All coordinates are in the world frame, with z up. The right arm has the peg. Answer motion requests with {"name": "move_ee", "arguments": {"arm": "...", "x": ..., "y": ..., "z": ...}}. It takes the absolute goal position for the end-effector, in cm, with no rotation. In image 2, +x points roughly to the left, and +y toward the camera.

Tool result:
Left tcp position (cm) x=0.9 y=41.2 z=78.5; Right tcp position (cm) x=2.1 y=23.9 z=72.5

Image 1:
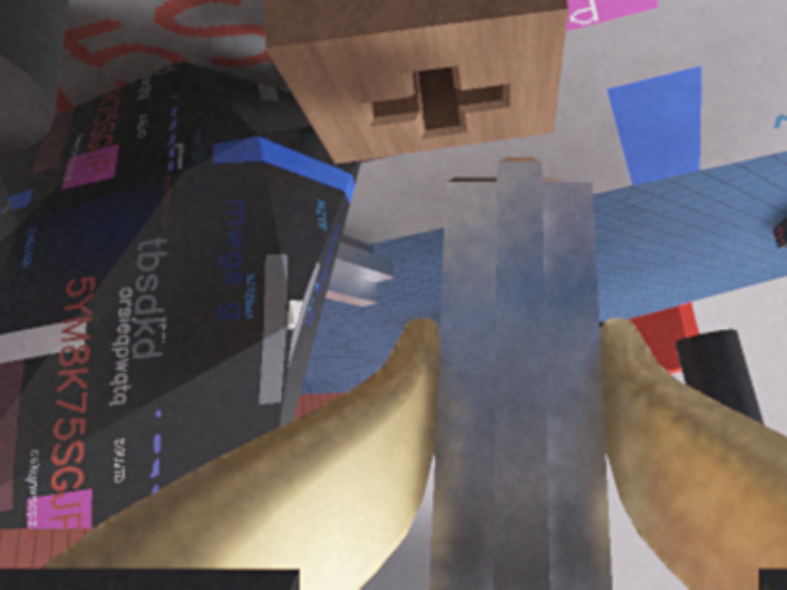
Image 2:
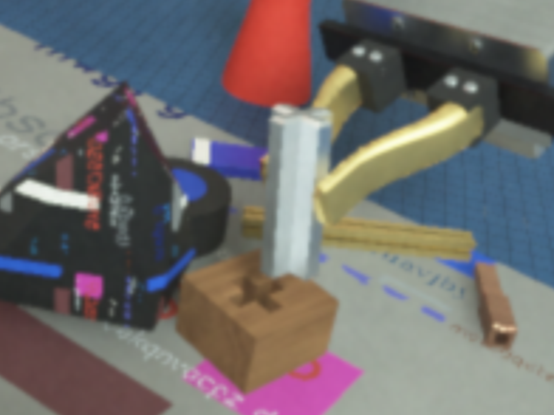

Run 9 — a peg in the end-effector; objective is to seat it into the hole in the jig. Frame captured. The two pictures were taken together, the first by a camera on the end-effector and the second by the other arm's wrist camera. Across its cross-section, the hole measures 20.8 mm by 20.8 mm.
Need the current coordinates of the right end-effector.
x=2.1 y=23.9 z=72.5
